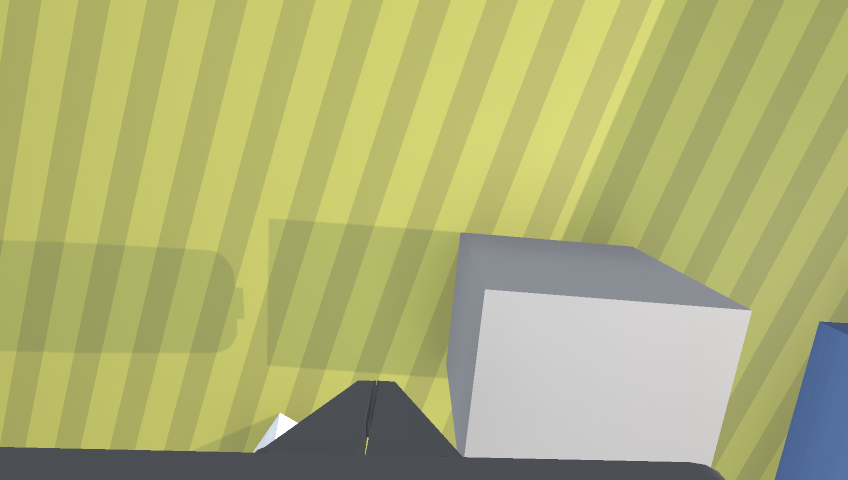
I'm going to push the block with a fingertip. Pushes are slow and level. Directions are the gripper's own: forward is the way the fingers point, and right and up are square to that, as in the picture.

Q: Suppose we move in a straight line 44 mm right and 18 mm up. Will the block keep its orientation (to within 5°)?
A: No.

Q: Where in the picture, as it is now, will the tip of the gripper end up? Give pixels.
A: [521, 337]

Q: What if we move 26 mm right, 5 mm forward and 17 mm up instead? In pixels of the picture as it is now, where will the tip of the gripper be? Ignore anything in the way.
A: [462, 332]

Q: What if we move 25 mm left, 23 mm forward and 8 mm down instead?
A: [311, 370]

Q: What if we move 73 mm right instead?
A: [609, 393]

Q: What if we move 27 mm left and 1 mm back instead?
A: [289, 387]

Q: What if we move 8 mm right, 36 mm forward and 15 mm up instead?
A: [405, 301]

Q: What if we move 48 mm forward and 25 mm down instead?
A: [385, 379]
